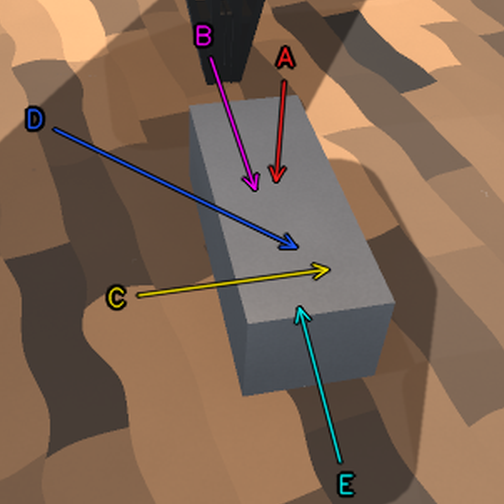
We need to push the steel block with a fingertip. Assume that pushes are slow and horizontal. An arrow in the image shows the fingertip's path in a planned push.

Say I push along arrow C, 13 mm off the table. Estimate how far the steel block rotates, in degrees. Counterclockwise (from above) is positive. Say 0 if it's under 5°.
39

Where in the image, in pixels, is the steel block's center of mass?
[273, 227]

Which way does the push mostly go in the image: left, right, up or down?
right

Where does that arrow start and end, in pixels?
From [138, 295] to [327, 269]
